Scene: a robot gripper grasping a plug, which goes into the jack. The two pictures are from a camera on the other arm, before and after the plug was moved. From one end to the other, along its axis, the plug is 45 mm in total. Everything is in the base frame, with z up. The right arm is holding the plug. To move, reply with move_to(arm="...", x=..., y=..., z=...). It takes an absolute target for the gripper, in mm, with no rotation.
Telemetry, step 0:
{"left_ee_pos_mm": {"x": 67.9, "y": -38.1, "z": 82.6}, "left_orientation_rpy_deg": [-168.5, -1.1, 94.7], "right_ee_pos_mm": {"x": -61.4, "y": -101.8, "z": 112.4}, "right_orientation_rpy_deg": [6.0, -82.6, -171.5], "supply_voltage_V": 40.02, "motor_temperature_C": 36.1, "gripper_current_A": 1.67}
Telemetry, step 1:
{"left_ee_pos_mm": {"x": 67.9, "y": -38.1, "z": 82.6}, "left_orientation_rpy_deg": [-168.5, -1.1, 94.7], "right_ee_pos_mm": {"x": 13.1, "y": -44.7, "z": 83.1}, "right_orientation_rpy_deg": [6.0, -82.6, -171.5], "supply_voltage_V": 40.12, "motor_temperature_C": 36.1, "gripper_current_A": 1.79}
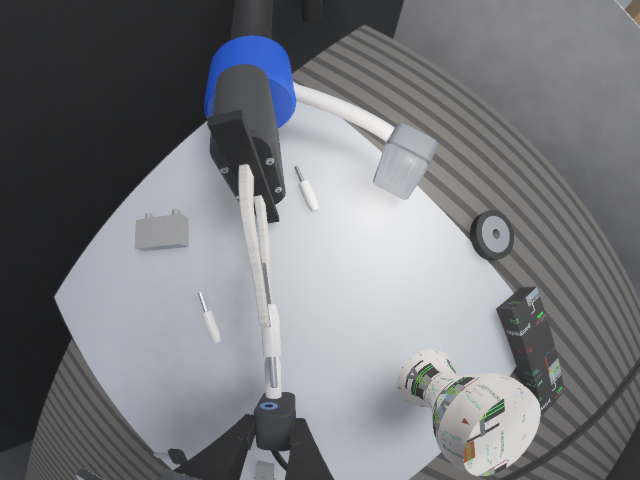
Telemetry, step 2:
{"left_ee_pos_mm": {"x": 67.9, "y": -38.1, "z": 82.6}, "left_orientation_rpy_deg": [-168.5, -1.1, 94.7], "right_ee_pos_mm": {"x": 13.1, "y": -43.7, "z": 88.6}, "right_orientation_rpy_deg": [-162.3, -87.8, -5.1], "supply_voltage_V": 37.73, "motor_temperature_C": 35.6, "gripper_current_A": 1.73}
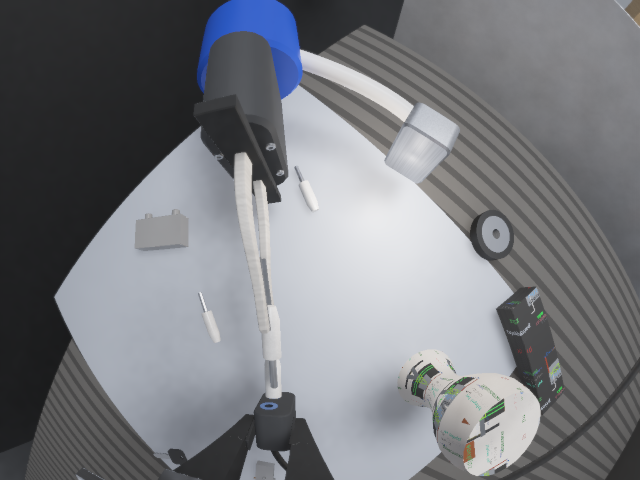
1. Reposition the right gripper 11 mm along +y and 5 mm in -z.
move_to(arm="right", x=13.1, y=-32.7, z=83.6)
